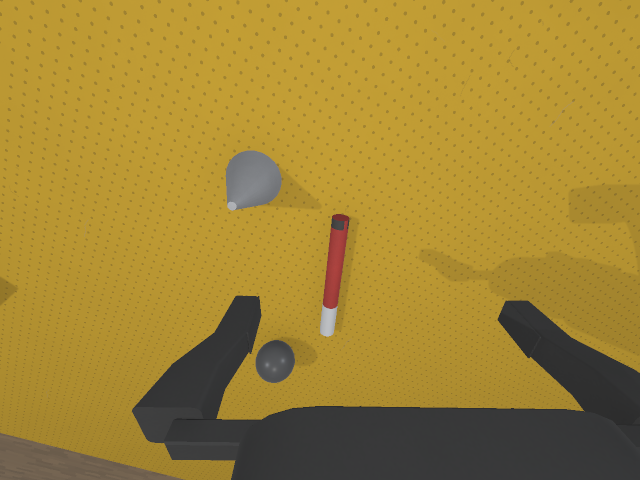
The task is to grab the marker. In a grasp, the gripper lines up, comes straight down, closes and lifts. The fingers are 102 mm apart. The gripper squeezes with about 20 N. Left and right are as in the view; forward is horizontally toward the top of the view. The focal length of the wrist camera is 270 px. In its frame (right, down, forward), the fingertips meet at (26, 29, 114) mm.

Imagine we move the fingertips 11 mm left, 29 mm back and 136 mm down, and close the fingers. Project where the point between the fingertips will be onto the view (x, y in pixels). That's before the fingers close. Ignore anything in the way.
(336, 230)

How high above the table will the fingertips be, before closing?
8 mm

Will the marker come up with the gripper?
Yes

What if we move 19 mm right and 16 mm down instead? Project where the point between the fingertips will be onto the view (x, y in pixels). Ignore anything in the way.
(414, 285)

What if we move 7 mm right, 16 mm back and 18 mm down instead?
(383, 308)
